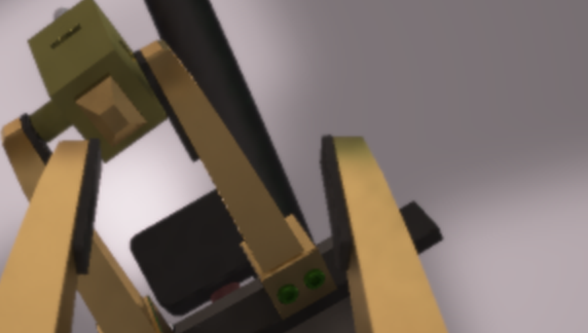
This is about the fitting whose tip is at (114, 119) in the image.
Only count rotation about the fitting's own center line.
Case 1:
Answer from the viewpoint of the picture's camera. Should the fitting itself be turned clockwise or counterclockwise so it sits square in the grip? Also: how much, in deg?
8° clockwise
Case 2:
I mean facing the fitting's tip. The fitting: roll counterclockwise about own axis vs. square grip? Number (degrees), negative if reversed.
+8
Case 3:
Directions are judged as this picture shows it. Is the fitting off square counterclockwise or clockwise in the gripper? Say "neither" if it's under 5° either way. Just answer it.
counterclockwise
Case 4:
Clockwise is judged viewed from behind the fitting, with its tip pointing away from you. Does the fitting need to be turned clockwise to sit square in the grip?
no
